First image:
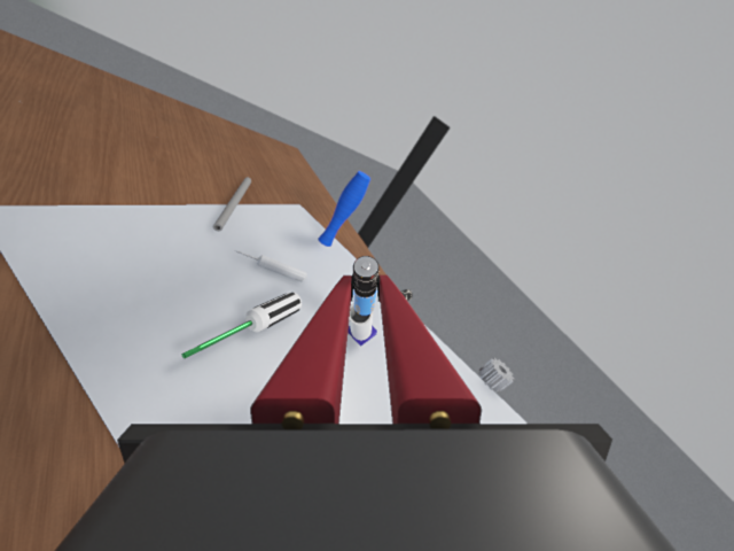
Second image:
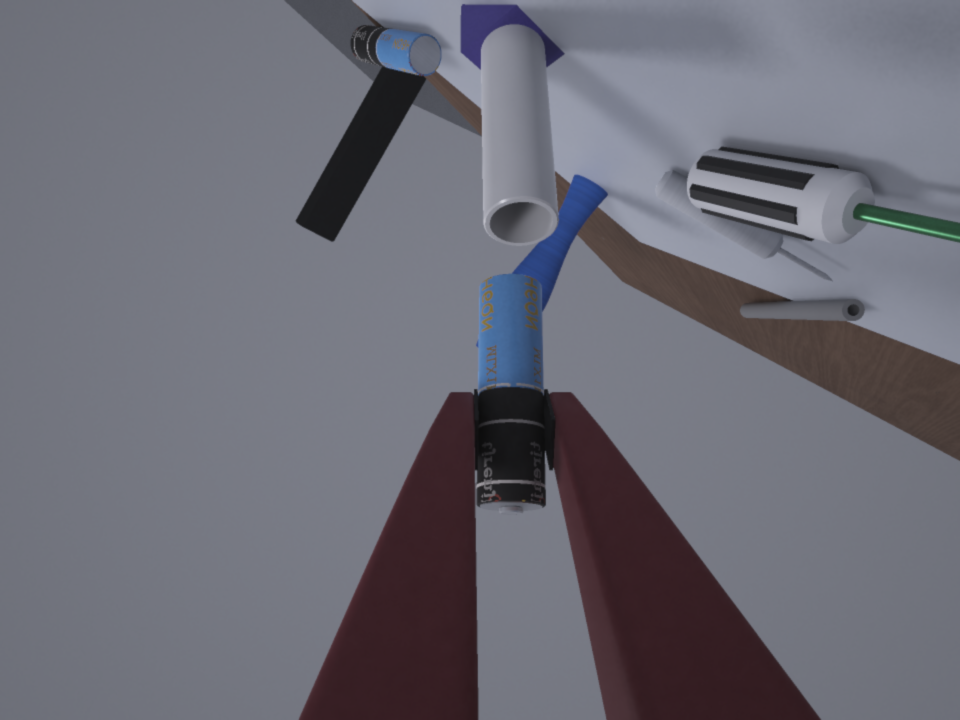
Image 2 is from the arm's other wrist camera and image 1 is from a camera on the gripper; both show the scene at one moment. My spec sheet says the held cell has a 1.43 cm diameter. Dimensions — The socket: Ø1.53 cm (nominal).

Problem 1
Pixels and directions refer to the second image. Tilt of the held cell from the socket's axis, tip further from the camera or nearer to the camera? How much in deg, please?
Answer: Nearer, 9 degrees

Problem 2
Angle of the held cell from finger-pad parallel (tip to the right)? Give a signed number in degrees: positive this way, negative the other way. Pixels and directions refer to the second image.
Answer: 1

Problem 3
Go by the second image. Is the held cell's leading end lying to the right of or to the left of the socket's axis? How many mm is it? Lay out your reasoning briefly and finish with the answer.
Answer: Tip at (510, 286), socket at (521, 223)
Gap along the axis ≈ 18.4 mm
Pushed straight in, it lands at (508, 223)
Its miss has a component of 13.0 px to the left
Scale that way ≈ 4.14 px/mm
Offset = 13.0 / 4.14 = 3.1 mm
Answer: Left, 3.1 mm

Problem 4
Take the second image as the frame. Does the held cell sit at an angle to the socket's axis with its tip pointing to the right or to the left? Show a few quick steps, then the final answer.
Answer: Tip at (510, 286)
50 mm back along its center line: (511, 507)
If it were straight, that would be at (518, 497)
The difference has a component of 8.2 px to the left
At about 5.0 px/mm, that's 8.2 / 5.0 = 1.6 mm
Its tail end leans asin(1.6 / 50) = 2° that way, so its tip points to the right
Answer: Right
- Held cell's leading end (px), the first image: (364, 305)
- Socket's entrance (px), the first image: (360, 312)
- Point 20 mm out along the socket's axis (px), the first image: (359, 305)
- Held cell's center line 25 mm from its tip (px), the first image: (365, 288)
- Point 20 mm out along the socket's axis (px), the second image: (524, 291)
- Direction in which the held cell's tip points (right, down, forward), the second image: [0.01, -0.94, 0.34]
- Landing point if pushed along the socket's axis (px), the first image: (364, 312)
